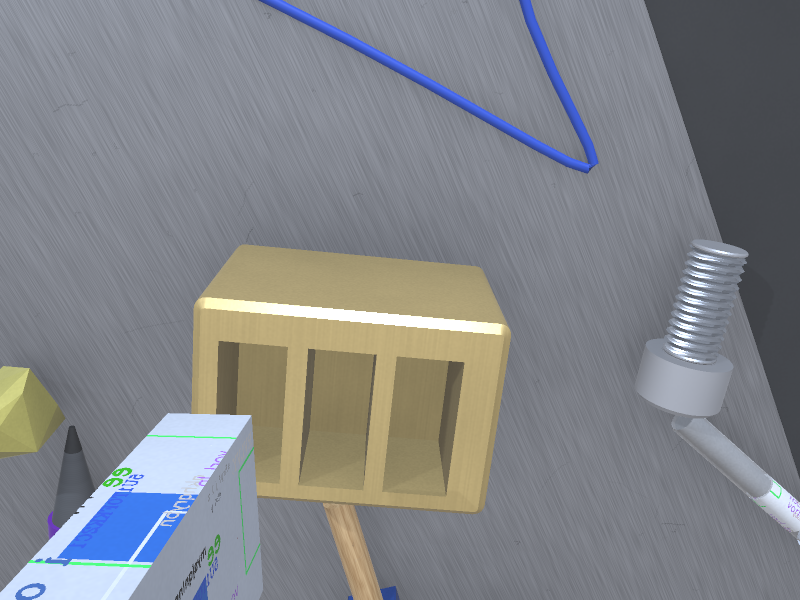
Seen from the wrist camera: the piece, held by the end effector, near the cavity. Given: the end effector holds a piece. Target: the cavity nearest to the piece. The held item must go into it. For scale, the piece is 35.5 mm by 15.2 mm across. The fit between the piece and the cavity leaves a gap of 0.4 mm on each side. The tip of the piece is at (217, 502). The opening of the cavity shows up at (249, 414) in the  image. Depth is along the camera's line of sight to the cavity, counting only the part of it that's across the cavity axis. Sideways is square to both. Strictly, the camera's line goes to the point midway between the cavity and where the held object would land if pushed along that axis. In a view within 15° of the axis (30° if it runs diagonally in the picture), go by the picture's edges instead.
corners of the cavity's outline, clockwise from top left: (218, 340), (287, 346), (279, 483), (214, 478)
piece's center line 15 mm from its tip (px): (188, 550)
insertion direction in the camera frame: [-0.02, -0.30, 0.95]
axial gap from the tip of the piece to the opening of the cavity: 41.9 mm
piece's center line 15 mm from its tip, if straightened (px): (198, 554)
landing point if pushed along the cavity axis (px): (255, 402)
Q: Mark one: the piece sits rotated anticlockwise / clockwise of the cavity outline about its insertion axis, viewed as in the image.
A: anticlockwise
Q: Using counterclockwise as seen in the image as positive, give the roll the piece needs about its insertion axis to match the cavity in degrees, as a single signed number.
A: -7
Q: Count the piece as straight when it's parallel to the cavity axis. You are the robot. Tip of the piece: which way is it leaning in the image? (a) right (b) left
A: a
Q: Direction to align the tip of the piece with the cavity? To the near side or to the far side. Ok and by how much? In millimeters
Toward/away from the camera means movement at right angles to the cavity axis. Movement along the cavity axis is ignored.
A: 3.4 mm to the far side
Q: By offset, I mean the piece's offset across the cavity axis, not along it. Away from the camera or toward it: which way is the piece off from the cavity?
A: toward
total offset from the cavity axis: 3.4 mm
